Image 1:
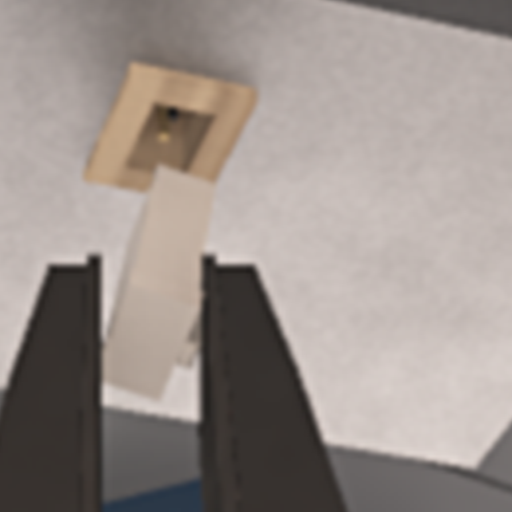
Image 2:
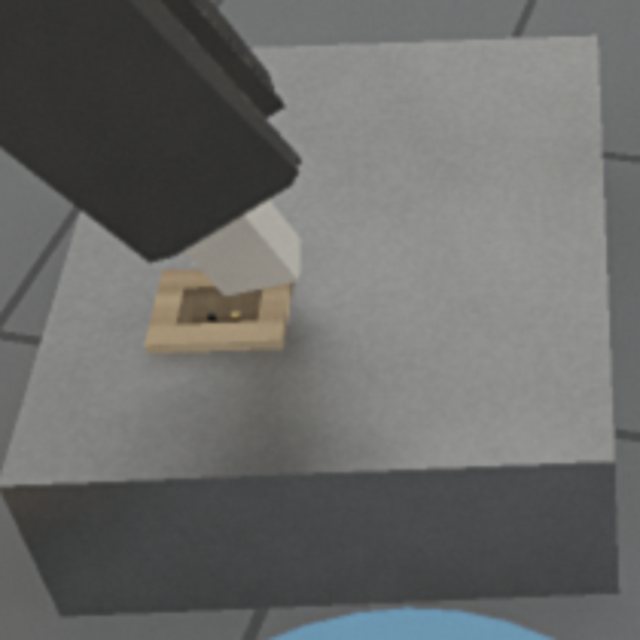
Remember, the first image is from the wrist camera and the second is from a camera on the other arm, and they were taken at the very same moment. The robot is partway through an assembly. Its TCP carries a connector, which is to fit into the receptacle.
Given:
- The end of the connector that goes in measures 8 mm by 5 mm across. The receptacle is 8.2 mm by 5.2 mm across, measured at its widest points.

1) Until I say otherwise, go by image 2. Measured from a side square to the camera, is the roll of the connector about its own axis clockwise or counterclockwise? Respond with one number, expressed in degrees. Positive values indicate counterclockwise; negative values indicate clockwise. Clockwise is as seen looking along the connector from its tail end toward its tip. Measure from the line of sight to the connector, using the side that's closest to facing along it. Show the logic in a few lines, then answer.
Across its tip, its midline runs from (228, 277) to (301, 261)
Square to the camera, that would run from (233, 294) to (295, 244)
So it's rolled about 35° clockwise
So: -35

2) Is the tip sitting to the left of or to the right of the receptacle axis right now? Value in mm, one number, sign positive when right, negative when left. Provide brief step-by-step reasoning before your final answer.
Tip at (264, 269), receptacle at (220, 304)
Gap along the axis ≈ 3.0 mm
Pushed straight in, it lands at (269, 290)
Its miss has a component of 51.4 px right
Scale that way ≈ 10.04 px/mm
Offset = 51.4 / 10.04 = 5.1 mm
So: 5.1

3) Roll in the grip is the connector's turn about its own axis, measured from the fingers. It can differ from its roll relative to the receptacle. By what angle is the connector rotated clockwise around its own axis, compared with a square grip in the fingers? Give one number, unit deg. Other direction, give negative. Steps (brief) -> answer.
Across its tip, its midline runs from (228, 277) to (301, 261)
Square in the fingers, that would run from (229, 286) to (300, 251)
So it's rolled about 18° clockwise
So: 18

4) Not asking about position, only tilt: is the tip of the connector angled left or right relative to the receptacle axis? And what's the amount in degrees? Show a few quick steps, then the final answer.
Tip at (264, 269)
10 mm back along its center line: (219, 216)
If it were straight, that would be at (246, 196)
The difference has a component of 31.6 px left
At about 10.62 px/mm, that's 31.6 / 10.62 = 3.0 mm
Its tail end leans asin(3.0 / 10) = 17° that way, so its tip points right
So: right, 17°

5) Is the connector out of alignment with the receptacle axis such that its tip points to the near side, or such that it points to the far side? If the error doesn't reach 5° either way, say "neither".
far side

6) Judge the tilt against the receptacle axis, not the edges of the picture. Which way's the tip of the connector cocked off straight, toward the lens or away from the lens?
Away

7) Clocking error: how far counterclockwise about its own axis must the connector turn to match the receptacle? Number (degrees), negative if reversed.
0

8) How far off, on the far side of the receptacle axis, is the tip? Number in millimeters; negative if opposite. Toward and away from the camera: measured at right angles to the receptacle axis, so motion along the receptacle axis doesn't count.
0.2

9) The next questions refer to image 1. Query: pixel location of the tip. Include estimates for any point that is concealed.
(172, 210)

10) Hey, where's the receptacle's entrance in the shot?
(169, 141)

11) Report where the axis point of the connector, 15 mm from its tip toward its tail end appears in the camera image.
(150, 318)

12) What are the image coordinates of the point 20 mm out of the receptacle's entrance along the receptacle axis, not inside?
(174, 342)

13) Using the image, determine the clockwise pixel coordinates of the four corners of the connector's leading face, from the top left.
(158, 162), (216, 182), (185, 257), (128, 238)

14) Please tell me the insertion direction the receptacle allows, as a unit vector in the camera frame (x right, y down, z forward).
[0.00, -0.74, 0.67]

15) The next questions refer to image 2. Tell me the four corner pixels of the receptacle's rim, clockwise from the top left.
(184, 287), (264, 284), (257, 321), (175, 324)

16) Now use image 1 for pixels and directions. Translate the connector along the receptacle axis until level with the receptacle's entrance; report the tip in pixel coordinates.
(171, 182)

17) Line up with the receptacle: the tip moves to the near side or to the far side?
near side

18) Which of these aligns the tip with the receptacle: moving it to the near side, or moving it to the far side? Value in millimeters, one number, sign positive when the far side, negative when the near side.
-5.1
